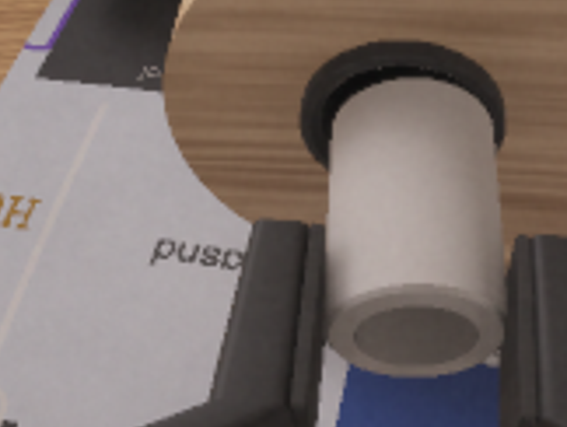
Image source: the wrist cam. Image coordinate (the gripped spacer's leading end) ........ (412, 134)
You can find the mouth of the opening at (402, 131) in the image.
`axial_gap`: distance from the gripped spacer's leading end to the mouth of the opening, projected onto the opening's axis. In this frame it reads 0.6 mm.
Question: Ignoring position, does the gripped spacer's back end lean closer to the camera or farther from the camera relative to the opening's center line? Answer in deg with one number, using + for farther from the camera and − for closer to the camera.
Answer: 1

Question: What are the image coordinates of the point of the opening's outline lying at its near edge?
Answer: (403, 73)

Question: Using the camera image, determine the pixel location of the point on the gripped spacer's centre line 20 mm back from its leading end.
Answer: (415, 256)

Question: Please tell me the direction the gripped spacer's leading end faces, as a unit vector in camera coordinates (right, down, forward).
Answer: [0.00, -0.84, 0.55]

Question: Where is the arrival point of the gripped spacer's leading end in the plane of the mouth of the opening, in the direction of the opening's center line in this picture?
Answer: (412, 131)

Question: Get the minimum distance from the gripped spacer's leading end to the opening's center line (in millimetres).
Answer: 1.4
